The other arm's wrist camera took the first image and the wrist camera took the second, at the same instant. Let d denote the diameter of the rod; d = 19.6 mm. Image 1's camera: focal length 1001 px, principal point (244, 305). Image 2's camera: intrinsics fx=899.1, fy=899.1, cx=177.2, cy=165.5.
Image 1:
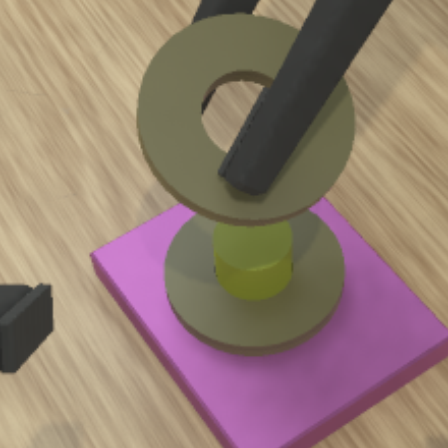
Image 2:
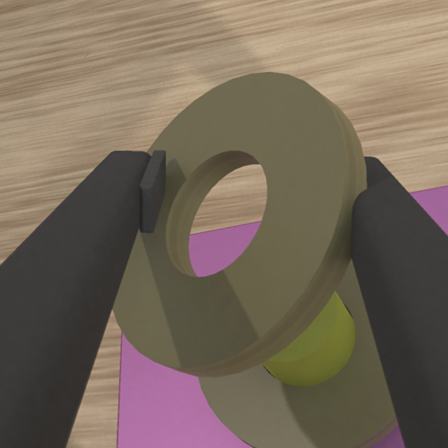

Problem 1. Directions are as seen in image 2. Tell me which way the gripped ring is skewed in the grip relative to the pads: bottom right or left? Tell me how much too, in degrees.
Right, 41°
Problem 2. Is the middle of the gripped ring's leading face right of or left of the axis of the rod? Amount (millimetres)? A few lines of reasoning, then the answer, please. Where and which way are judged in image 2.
Bottom at (237, 225), rod at (285, 311)
Gap along the axis ≈ 36.8 mm
Pushed straight on, it lands at (303, 316)
Its miss has a component of 17.9 px right
Scale that way ≈ 5.33 px/mm
Offset = 17.9 / 5.33 = 3.4 mm
Answer: Right, 3.4 mm
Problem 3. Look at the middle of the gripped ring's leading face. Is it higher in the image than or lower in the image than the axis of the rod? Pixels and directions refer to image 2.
Lower
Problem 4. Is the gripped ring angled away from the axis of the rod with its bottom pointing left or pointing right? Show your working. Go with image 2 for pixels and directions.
Bottom at (237, 225)
10 mm back along its center line: (191, 199)
If it were straight, that would be at (214, 193)
The difference has a component of 24.5 px left
At about 6.68 px/mm, that's 24.5 / 6.68 = 3.7 mm
Its rear end leans asin(3.7 / 10) = 22° that way, so its bottom points right
Answer: Right
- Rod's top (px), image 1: (252, 237)
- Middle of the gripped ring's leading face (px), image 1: (244, 123)
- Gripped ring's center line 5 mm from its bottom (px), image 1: (248, 114)
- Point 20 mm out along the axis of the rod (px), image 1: (249, 186)
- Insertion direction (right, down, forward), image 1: [0.04, 0.52, 0.85]
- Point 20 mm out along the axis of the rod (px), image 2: (251, 265)
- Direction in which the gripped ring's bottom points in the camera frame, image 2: [0.69, 0.41, 0.60]
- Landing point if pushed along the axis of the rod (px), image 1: (249, 225)
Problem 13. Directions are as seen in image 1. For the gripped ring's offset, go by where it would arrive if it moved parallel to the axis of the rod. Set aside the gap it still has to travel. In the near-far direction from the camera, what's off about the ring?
It's too far from the camera.
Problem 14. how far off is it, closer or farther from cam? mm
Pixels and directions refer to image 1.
farther, 3.7 mm
